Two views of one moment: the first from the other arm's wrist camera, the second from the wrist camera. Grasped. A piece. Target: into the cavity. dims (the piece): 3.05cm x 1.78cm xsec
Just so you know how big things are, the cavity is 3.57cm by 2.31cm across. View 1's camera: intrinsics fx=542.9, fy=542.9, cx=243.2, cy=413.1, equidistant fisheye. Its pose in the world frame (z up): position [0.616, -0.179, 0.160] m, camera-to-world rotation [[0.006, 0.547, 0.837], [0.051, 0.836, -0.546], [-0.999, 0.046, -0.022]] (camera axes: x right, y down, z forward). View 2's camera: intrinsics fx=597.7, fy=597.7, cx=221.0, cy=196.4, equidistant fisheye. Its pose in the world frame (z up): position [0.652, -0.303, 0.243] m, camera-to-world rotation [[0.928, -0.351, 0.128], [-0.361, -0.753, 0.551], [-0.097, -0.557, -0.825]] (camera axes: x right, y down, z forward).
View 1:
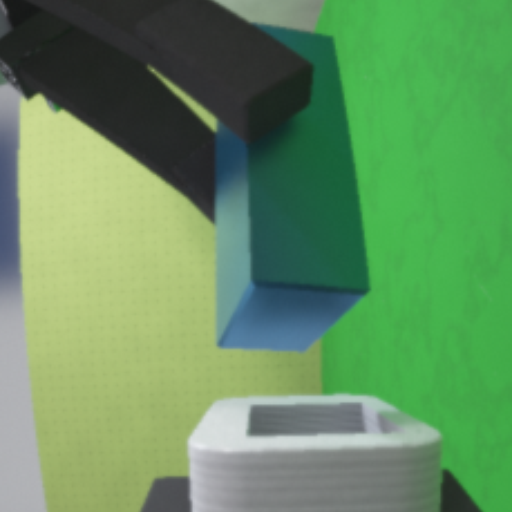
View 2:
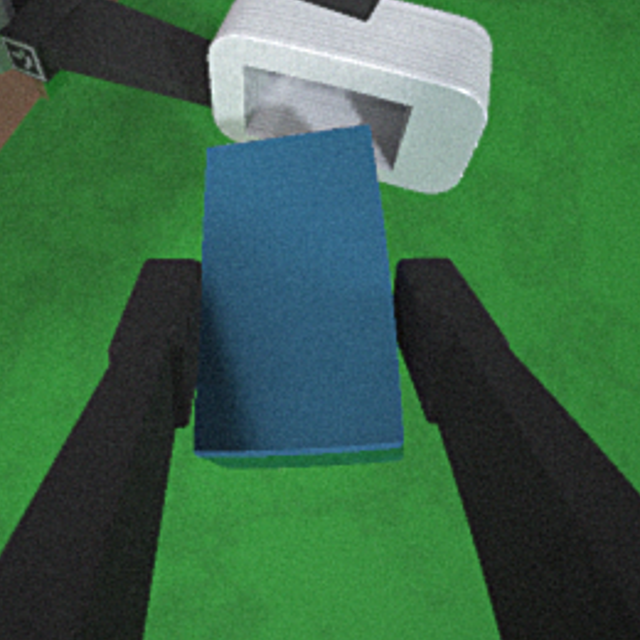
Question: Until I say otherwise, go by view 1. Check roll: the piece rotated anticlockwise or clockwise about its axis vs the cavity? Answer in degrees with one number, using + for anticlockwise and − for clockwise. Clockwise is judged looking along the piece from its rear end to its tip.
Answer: 14
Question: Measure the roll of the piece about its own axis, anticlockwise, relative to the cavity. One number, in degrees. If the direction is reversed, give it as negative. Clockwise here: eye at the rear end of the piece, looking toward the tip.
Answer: 14
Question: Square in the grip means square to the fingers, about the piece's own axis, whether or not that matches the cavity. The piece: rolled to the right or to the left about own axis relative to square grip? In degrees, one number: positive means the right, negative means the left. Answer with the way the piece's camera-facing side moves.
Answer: 14
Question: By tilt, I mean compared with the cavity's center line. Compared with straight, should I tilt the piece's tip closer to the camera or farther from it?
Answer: Farther from the camera.
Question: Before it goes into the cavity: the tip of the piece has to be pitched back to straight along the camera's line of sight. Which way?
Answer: Away from the lens
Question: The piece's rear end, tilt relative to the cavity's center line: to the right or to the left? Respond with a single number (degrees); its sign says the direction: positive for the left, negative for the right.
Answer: 1
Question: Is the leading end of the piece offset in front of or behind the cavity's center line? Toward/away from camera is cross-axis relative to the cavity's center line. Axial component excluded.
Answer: in front
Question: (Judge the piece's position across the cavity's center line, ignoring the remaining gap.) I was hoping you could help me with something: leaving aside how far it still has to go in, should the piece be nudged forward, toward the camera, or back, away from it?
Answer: back
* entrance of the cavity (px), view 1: [315, 416]
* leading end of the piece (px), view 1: [284, 324]
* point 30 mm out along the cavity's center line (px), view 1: [310, 241]
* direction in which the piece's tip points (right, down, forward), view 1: [0.02, 0.98, -0.18]
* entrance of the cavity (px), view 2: [322, 120]
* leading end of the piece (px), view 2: [295, 160]
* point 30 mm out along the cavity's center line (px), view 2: [283, 237]
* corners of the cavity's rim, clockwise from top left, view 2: [242, 64], [413, 106], [392, 172], [244, 133]
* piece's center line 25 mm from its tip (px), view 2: [301, 278]
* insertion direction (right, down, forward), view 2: [0.34, -0.80, 0.49]
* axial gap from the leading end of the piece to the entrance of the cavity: 15.7 mm
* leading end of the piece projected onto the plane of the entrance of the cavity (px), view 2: [315, 103]
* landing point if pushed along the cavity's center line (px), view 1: [286, 418]
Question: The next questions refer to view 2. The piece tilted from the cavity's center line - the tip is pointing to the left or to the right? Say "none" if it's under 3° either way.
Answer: left
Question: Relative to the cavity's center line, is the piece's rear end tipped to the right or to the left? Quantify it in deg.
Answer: right, 18°
